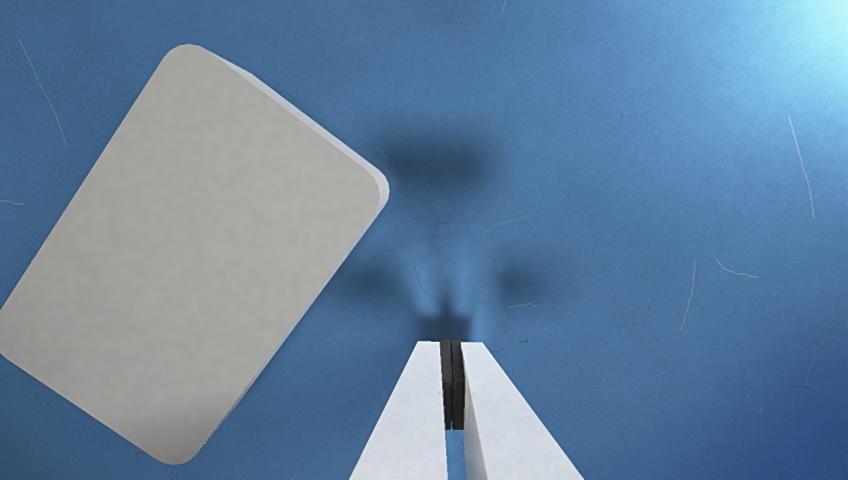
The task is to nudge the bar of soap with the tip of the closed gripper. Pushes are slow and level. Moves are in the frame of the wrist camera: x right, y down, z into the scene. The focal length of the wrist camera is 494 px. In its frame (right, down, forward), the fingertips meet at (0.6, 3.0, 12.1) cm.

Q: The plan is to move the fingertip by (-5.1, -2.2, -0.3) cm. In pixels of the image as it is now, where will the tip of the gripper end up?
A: (238, 272)

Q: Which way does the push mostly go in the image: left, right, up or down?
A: left

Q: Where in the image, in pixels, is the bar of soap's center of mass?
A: (205, 257)

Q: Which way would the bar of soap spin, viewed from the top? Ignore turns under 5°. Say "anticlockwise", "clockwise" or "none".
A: none

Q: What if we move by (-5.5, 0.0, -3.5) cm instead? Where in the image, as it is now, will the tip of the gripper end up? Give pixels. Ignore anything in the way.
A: (141, 410)

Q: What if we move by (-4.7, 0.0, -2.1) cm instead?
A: (223, 386)

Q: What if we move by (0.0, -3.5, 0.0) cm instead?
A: (449, 217)
